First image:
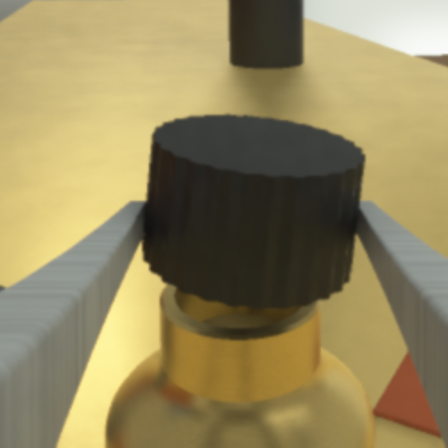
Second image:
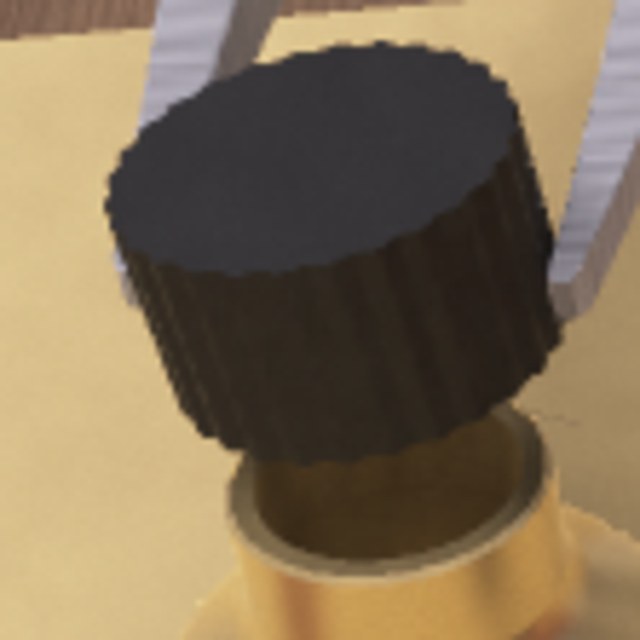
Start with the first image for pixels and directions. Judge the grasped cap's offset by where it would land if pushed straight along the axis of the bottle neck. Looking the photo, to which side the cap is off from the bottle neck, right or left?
Right
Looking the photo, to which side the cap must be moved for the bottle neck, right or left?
Left
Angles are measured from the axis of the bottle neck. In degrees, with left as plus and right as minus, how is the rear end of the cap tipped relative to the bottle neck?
-6°
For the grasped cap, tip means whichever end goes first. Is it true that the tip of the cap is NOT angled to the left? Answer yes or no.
no
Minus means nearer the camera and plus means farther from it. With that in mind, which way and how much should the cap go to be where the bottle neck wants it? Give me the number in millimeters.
+7.4 mm
